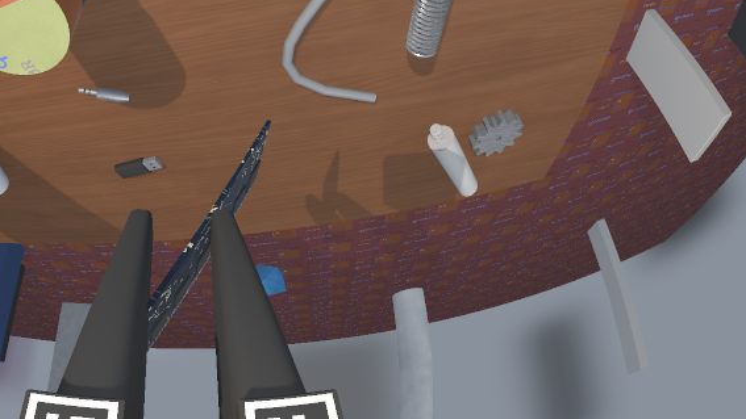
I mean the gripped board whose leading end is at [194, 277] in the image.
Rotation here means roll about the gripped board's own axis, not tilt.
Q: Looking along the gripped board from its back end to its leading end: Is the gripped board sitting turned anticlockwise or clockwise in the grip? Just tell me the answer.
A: Clockwise
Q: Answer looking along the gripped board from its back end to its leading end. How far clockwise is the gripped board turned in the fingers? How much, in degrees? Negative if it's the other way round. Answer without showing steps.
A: 30
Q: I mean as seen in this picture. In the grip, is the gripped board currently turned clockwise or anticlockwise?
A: Clockwise
